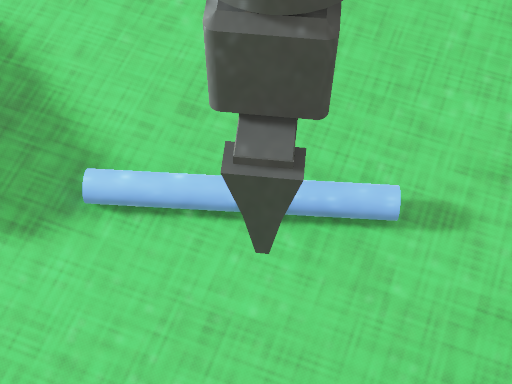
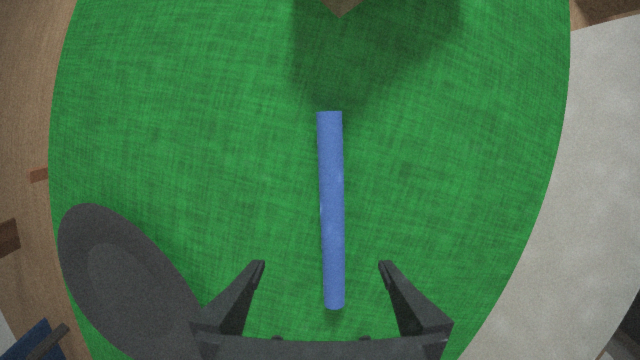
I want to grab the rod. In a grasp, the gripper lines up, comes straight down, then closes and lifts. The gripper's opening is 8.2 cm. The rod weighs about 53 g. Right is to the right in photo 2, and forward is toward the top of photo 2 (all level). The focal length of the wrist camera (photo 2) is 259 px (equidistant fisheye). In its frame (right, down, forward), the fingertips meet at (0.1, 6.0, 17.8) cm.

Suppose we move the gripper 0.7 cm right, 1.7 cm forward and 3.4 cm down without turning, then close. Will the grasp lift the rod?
No.

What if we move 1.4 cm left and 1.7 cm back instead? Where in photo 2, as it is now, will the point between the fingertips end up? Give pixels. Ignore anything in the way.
(302, 283)

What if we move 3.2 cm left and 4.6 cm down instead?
(285, 237)
